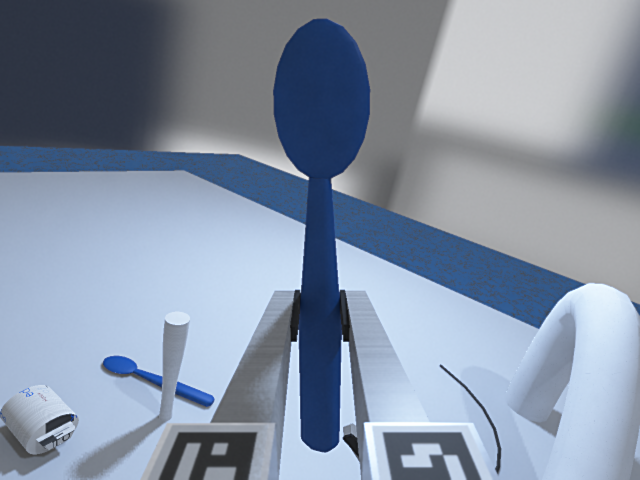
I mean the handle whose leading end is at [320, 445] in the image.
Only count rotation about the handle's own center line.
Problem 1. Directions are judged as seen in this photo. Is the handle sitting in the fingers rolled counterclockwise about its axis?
no
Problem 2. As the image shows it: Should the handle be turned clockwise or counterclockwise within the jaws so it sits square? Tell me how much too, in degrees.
counterclockwise, 16.9 degrees
